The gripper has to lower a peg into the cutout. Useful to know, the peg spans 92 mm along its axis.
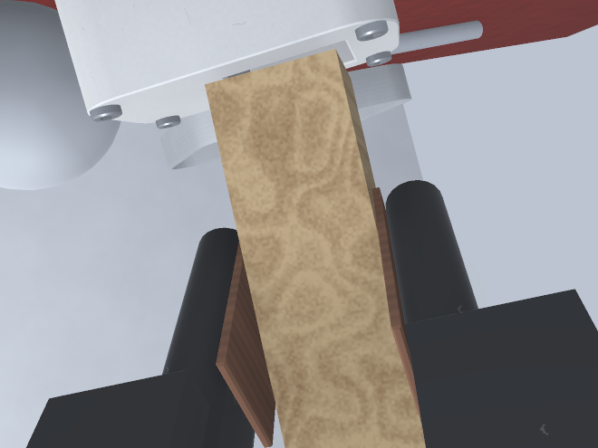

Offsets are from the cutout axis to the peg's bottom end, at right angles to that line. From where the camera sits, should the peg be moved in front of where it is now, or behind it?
behind
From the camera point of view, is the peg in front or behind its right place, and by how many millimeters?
In front, 11.2 mm
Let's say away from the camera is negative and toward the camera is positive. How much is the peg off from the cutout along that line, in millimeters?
+11.2 mm
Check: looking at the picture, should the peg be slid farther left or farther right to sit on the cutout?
Farther right
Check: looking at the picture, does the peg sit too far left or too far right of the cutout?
Too far left
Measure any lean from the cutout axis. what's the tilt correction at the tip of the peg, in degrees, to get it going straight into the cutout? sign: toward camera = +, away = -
+5°
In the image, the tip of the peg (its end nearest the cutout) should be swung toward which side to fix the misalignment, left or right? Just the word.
left
